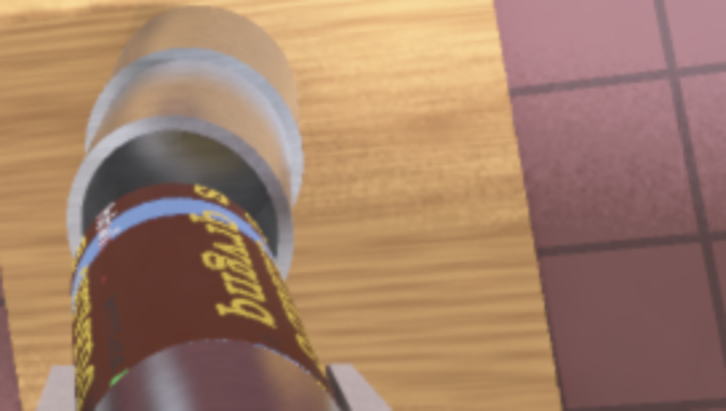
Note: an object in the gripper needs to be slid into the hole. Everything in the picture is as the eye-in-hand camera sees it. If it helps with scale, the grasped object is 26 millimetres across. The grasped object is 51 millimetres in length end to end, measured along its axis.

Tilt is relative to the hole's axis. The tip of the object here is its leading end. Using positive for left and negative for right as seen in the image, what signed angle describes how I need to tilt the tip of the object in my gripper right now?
-10.7°
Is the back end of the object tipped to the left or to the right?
right
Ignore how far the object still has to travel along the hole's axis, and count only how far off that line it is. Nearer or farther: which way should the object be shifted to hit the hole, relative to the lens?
Nearer
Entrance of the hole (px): (178, 228)
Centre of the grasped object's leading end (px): (173, 283)
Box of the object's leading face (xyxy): [71, 181, 275, 385]
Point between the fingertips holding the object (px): (200, 404)
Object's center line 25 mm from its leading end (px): (199, 398)
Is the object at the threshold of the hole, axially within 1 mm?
No
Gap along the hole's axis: 8.8 mm
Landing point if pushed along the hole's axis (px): (179, 253)
